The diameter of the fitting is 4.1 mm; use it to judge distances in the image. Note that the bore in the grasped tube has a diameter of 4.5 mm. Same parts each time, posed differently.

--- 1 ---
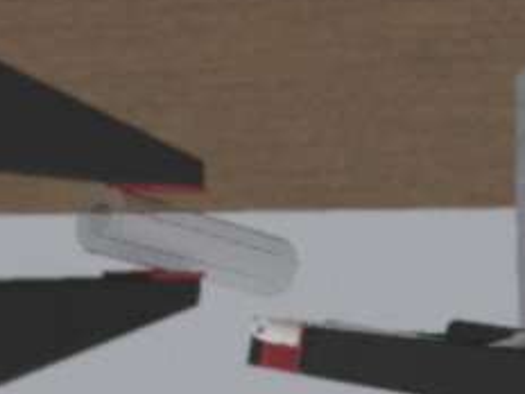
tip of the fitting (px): (260,328)
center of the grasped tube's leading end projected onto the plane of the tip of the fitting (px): (276,268)
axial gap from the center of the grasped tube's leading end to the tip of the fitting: 0.5 mm

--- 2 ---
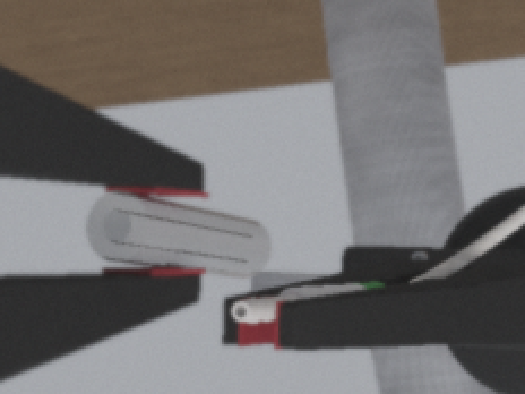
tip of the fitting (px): (240,311)
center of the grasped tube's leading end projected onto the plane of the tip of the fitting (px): (249,248)
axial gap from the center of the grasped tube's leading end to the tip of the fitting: 1.4 mm
